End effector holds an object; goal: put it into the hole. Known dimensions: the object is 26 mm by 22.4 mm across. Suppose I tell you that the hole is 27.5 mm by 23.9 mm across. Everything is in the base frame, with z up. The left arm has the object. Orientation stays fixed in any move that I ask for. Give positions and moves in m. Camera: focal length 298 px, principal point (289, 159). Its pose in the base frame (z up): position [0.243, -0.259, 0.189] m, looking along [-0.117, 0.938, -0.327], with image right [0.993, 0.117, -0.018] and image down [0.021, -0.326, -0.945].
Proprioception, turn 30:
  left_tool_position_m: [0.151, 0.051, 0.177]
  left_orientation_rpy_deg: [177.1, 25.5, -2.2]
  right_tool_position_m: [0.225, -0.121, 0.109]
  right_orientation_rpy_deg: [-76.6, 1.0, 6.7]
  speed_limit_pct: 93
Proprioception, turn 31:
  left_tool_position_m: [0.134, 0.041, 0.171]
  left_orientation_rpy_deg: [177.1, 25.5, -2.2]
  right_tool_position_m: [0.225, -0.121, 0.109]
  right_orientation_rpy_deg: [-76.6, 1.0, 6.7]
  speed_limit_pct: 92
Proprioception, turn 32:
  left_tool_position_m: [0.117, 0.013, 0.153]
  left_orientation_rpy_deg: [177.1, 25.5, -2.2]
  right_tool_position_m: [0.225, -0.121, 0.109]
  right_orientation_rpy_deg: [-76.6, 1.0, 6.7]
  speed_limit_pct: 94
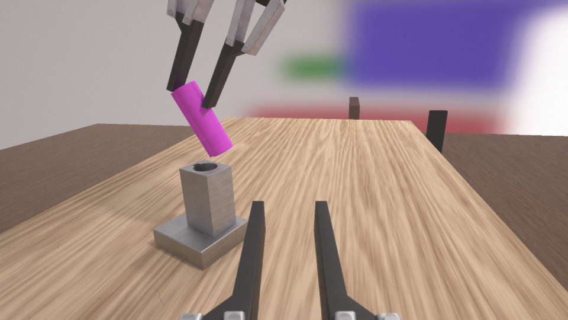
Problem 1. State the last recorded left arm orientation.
[177.1, 25.5, -2.2]
